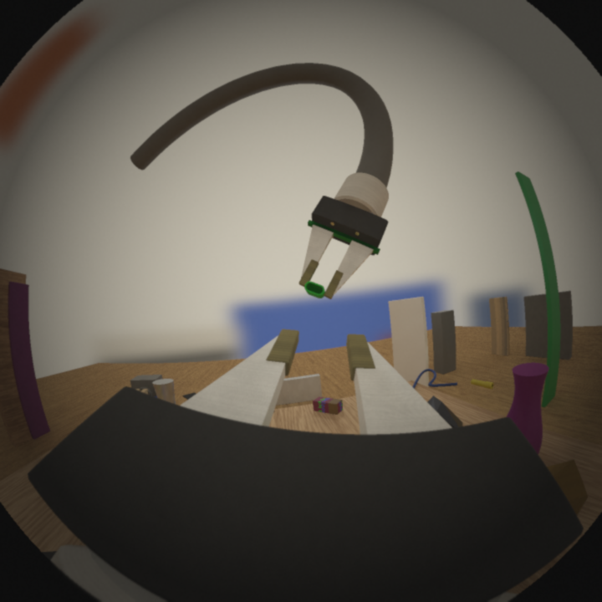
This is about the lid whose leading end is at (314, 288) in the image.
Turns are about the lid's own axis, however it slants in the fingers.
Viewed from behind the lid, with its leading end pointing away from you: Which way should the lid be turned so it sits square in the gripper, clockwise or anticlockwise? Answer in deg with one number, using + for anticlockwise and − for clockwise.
4

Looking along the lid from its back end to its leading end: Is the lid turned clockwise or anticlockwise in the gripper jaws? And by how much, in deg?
4° clockwise
